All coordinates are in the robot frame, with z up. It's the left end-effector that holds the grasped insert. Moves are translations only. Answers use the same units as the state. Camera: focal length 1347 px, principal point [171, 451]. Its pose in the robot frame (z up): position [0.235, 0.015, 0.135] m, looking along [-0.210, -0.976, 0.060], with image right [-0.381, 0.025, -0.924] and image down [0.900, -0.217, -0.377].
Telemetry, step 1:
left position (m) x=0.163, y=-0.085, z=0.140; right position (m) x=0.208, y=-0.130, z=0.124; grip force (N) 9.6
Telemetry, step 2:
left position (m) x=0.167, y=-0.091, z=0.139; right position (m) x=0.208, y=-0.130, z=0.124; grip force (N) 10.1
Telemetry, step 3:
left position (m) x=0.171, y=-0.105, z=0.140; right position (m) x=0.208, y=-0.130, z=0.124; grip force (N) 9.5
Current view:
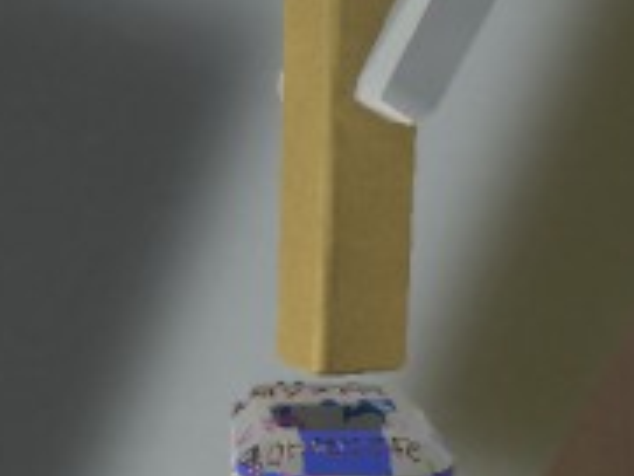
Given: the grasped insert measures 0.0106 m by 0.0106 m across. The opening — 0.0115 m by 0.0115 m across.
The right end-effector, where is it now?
x=0.208, y=-0.130, z=0.124
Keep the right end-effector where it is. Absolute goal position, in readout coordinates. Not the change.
x=0.208, y=-0.130, z=0.124
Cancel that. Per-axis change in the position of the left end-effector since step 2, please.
x=0.004, y=-0.014, z=0.001
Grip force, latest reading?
9.5 N
